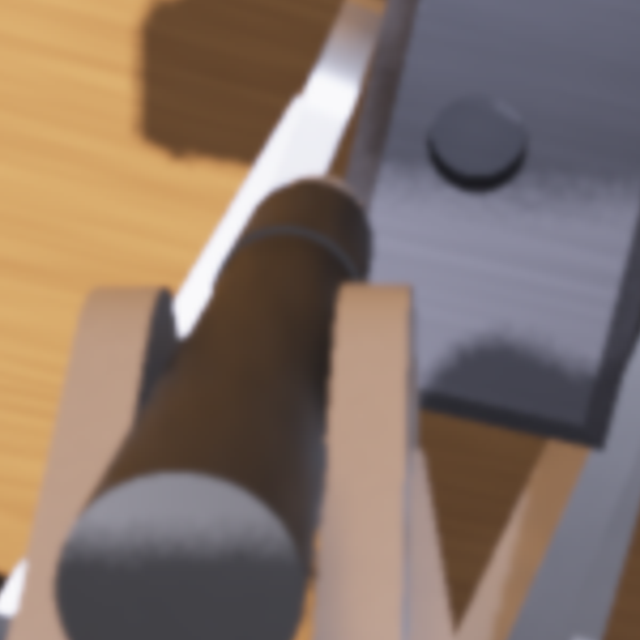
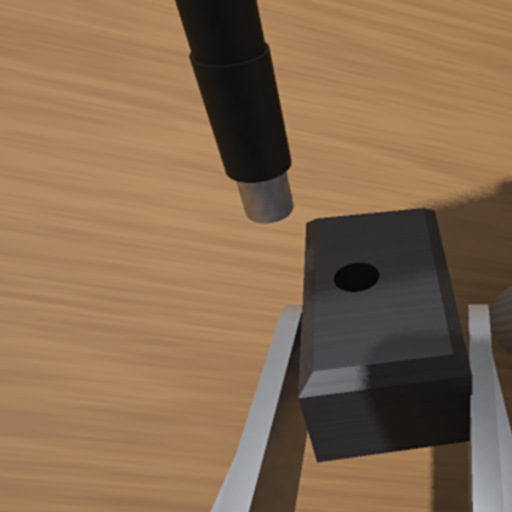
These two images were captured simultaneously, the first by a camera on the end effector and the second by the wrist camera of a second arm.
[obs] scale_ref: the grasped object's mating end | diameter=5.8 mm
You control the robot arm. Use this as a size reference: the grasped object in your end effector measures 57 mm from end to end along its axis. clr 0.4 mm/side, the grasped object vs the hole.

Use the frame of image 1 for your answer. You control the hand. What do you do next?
Shift the grasped object 9.4 mm to the right and 1.7 mm toward the top of the picture. Then guide it straight in.
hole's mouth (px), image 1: (477, 144)
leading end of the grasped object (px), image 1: (316, 220)
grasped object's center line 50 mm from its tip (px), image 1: (208, 515)
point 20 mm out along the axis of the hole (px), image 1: (475, 209)
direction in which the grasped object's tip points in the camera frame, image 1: [-0.02, -0.21, 0.98]
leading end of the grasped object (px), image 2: (270, 210)
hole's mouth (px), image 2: (356, 276)
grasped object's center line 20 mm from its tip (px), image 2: (227, 43)
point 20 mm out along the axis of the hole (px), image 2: (336, 151)
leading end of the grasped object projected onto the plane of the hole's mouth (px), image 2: (293, 302)
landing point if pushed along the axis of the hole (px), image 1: (334, 170)
